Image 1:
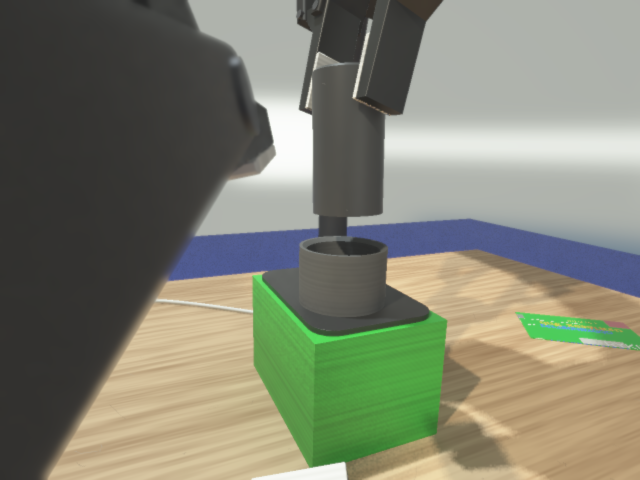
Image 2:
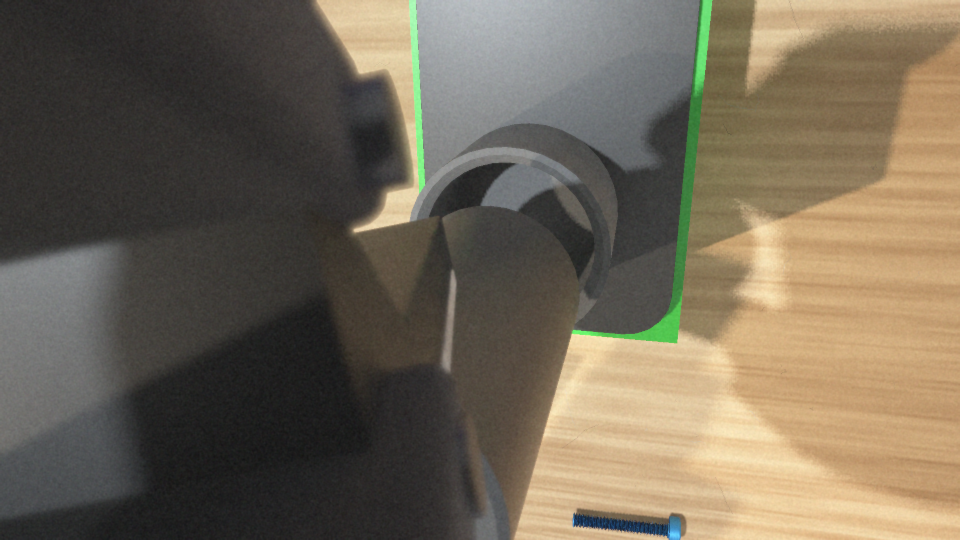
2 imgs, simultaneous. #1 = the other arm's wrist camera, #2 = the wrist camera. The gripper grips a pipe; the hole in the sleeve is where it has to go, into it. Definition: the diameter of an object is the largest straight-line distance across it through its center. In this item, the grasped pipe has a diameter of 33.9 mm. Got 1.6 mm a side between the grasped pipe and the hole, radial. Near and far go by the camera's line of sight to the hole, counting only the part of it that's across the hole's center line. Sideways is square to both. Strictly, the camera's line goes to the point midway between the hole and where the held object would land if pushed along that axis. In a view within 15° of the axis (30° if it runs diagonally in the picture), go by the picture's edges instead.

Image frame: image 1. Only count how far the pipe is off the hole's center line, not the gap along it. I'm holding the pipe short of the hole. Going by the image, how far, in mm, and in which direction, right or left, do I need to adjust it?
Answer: 1 mm, left

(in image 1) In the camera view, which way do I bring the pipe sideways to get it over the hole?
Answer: To the left

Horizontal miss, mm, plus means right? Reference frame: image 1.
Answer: 1 mm

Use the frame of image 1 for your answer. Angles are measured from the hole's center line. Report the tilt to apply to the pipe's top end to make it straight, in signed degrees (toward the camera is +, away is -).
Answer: +2°

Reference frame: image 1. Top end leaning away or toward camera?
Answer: away

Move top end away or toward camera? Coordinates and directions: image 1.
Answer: toward

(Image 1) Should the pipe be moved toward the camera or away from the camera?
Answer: away from the camera
